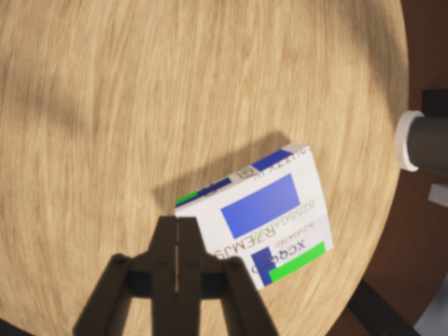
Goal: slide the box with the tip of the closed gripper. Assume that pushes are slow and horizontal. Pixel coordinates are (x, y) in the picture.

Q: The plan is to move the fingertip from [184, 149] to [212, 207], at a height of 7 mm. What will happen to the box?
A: It slides, and turns counterclockwise by about 10° (seen from above).
